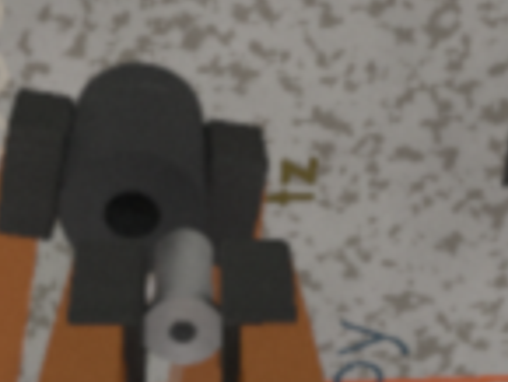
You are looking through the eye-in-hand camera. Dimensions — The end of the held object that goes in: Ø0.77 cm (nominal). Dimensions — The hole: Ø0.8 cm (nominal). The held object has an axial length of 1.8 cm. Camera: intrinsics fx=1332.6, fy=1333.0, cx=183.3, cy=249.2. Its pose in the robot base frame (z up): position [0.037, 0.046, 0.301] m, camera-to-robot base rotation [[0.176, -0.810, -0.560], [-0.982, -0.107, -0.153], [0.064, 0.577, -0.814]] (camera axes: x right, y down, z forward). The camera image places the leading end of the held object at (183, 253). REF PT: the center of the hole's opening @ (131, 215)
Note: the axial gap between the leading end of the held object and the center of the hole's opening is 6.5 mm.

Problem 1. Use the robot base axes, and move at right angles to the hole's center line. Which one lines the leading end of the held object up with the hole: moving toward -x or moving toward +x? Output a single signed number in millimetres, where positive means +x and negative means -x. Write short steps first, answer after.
Move to the right ≈ -7.3 mm, along [0.13, -0.99, 0.07]
Move further from the camera ≈ -1.7 mm, along [-0.99, -0.13, 0.02]
x: -7.3 × 0.13 + -1.7 × -0.99 = 0.7 mm
Answer: 0.7

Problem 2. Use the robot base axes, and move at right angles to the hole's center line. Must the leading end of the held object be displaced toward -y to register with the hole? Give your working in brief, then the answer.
Move to the right ≈ -7.3 mm, along [0.13, -0.99, 0.07]
Move further from the camera ≈ -1.7 mm, along [-0.99, -0.13, 0.02]
y: -7.3 × -0.99 + -1.7 × -0.13 = 7.4 mm
Answer: no

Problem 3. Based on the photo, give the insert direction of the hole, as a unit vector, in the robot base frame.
[-0.01, -0.07, -1.00]

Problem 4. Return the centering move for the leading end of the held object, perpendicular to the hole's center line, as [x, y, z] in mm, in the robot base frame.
[0.7, 7.5, -0.6]

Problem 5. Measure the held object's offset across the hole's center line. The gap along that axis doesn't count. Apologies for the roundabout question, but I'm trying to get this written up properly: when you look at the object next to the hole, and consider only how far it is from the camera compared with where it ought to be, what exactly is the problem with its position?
It's too far from the camera

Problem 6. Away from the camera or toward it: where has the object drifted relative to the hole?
Away from it
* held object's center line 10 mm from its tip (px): (183, 296)
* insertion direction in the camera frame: [0.01, -0.56, 0.83]
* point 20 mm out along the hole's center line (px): (125, 299)
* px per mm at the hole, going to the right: 7.2
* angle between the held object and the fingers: 0 degrees
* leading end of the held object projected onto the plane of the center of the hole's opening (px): (184, 227)
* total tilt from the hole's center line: 0 degrees
